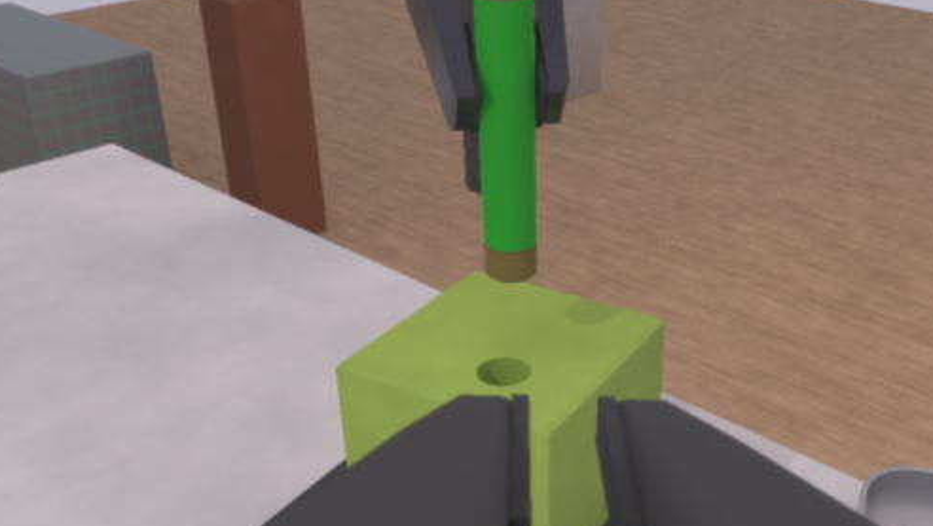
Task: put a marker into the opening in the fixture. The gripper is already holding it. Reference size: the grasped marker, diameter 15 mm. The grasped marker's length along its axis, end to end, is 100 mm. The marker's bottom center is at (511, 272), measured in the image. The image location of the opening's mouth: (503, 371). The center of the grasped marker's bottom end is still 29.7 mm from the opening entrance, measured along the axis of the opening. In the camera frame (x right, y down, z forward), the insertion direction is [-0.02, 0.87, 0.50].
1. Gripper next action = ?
Move the marker 3.1 mm left and 5.0 mm toward the camera. Then guide it straight in.
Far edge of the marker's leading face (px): (511, 262)
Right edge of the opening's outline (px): (531, 370)
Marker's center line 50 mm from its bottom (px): (506, 101)
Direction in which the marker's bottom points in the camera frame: [-0.02, 0.87, 0.50]
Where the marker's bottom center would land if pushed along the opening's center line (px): (513, 362)
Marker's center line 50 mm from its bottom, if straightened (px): (506, 101)
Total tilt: 0.0 degrees
